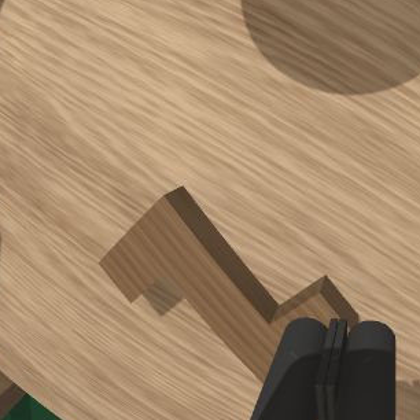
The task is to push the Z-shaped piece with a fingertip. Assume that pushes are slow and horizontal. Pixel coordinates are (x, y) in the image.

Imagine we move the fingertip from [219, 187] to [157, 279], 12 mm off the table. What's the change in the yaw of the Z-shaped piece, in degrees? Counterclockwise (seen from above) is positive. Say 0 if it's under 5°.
38
